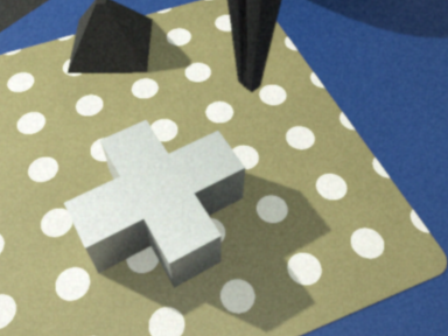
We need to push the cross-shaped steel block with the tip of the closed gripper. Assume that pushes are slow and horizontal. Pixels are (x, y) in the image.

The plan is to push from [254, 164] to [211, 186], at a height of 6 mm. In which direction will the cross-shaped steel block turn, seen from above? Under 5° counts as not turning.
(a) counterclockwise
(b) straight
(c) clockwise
b
